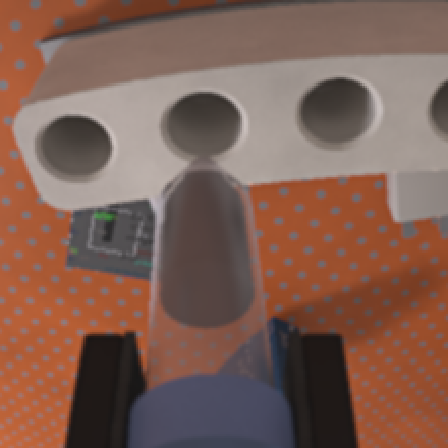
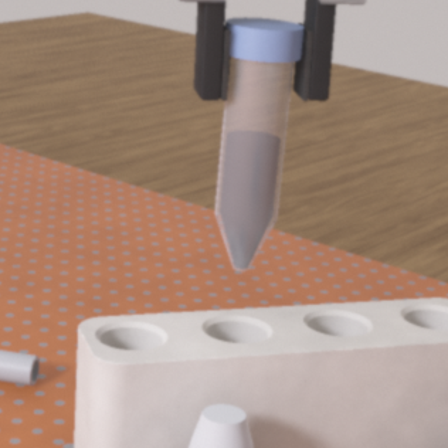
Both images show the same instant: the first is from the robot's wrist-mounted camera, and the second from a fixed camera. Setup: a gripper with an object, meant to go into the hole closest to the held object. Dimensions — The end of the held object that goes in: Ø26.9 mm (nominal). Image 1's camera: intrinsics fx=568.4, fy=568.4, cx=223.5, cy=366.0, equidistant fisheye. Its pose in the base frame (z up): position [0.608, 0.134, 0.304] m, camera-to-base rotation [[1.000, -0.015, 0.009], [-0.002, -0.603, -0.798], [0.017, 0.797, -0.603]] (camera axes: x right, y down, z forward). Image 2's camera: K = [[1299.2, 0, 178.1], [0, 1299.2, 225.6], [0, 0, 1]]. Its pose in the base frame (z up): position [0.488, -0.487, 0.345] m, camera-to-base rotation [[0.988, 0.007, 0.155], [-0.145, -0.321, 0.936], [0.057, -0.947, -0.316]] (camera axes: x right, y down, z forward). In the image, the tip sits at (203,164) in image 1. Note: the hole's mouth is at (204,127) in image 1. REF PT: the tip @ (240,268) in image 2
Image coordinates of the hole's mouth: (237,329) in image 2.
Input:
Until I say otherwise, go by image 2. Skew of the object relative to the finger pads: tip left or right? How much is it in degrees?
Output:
2° left
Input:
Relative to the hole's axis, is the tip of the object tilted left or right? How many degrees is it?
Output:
1° left
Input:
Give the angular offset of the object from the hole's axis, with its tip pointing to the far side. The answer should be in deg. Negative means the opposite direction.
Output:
-1
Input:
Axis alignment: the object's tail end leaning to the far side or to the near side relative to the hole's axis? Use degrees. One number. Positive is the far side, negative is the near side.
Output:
1
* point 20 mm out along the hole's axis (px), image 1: (203,156)
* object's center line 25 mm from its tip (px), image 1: (204,211)
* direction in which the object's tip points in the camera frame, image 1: [-0.04, -0.79, 0.61]
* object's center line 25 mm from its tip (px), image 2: (246,214)
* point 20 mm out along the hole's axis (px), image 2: (240,286)
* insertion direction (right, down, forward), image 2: [-0.06, 0.95, 0.32]
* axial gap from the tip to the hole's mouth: 28.0 mm
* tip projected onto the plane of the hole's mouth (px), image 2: (236,327)
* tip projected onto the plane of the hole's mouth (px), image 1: (204,123)
